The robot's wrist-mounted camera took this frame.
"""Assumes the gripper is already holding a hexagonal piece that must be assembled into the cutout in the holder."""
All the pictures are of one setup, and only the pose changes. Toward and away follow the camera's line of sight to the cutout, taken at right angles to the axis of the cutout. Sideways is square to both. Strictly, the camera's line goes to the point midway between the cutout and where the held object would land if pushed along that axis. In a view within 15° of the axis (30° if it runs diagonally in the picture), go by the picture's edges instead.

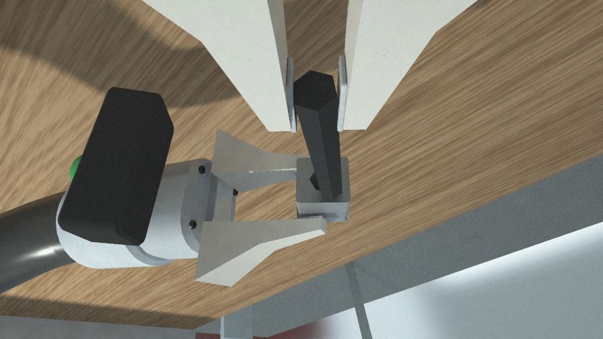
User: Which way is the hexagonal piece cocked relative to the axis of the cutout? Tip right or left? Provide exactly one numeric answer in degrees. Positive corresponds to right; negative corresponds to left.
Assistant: 4

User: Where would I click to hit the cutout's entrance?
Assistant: (322, 179)

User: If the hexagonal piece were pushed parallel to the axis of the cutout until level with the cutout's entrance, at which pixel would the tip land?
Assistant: (331, 189)

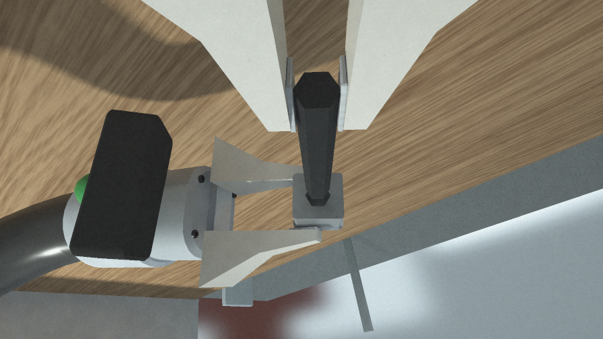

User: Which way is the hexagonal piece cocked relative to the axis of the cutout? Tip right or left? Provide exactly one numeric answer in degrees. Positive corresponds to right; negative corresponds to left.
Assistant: 0

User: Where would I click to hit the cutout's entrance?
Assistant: (317, 195)

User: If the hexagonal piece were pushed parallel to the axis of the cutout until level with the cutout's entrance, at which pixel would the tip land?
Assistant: (317, 195)

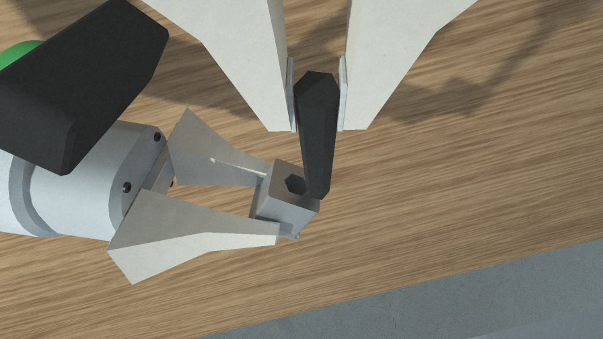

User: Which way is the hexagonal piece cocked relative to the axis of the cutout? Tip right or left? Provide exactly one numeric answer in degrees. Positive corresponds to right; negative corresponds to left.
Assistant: 12

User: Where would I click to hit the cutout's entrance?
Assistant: (296, 184)

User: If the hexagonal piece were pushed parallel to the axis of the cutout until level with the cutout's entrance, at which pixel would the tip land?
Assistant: (314, 193)
